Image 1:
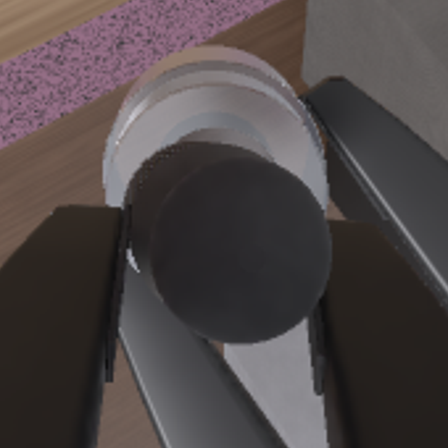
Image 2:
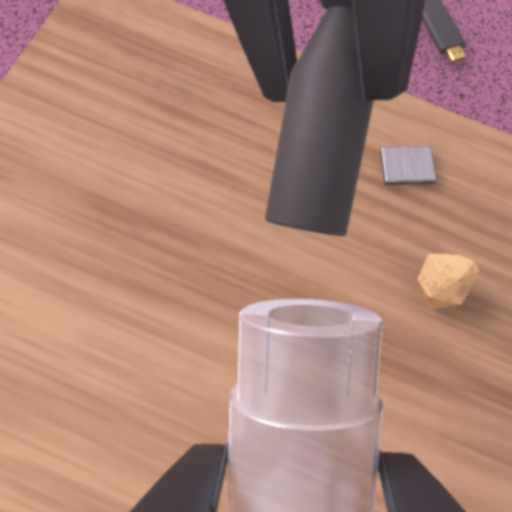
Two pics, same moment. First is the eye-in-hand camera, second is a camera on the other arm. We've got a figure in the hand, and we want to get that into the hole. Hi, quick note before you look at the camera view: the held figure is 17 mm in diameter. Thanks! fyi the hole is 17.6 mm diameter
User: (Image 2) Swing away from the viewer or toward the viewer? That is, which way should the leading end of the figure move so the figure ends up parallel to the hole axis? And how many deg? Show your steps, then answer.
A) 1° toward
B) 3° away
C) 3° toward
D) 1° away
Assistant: If it were straight, the figure would be seen about 84° from end-on
It's seen about 87° from end-on
Its rear end leans 87 - 84 = 3° away from the viewer, so its leading end points toward the viewer
Answer: B
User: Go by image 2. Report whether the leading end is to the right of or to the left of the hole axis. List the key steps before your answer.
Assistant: Leading end at (305, 228), hole at (311, 314)
Gap along the axis ≈ 17.3 mm
Pushed straight in, it lands at (300, 311)
Its miss has a component of 10.2 px to the left
Scale that way ≈ 4.82 px/mm
Offset = 10.2 / 4.82 = 2.1 mm
Answer: left
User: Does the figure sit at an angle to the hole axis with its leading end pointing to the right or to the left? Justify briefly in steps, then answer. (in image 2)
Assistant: Leading end at (305, 228)
30 mm back along its center line: (334, 77)
If it were straight, that would be at (313, 73)
The difference has a component of 21.3 px to the right
At about 5.15 px/mm, that's 21.3 / 5.15 = 4.1 mm
Its rear end leans asin(4.1 / 30) = 8° that way, so its leading end points to the left
Answer: left
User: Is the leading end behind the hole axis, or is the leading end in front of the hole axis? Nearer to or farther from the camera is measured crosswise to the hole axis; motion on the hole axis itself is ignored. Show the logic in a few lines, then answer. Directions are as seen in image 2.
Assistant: Leading end at (305, 228), hole at (311, 314)
Gap along the axis ≈ 17.3 mm
Pushed straight in, it lands at (300, 311)
Its miss has a component of 2.9 px away from the viewer
Scale that way ≈ 1.18 px/mm
Offset = 2.9 / 1.18 = 2.5 mm
Answer: behind
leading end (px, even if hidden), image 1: (193, 212)
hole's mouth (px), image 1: (216, 193)
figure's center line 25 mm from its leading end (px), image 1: (213, 228)
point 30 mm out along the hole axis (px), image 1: (222, 243)
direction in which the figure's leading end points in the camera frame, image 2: [-0.19, 0.97, 0.16]
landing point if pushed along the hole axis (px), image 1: (193, 187)
